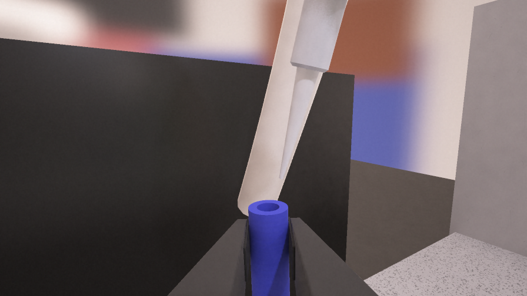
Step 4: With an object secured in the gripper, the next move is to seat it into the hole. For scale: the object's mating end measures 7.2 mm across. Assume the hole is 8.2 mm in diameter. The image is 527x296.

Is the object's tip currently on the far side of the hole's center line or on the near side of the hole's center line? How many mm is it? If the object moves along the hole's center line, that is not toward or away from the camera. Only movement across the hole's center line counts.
Far side, 0.2 mm
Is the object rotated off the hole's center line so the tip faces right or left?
Left
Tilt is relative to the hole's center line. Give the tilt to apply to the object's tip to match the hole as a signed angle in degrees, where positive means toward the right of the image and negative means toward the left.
+14°
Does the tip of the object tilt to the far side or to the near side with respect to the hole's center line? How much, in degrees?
Far side, 10 deg
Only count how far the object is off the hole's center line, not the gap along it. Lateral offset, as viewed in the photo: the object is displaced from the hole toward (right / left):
Right
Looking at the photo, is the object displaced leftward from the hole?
No
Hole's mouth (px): (268, 206)
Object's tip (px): (281, 178)
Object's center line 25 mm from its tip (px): (298, 109)
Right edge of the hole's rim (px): (279, 206)
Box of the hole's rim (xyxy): [256, 202, 279, 211]
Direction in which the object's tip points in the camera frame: [-0.20, 0.93, 0.31]
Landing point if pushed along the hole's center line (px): (281, 206)
